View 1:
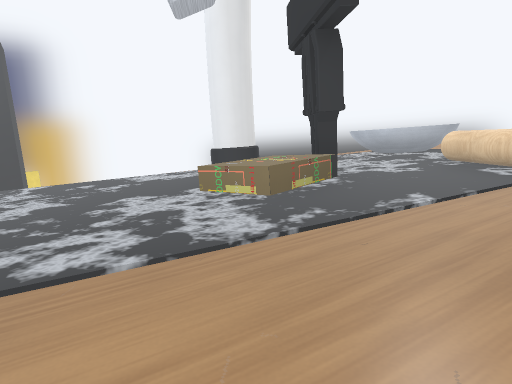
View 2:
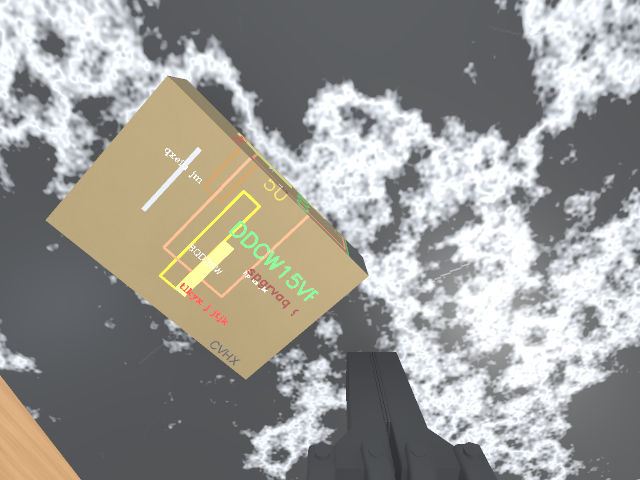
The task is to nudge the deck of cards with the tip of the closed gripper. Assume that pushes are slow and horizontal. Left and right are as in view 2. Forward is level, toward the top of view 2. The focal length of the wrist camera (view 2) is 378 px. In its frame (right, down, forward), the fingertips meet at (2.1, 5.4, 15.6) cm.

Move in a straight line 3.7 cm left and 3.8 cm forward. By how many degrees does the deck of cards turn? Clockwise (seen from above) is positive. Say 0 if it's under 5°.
0

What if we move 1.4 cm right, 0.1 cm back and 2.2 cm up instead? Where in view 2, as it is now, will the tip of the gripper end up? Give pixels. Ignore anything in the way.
(417, 411)
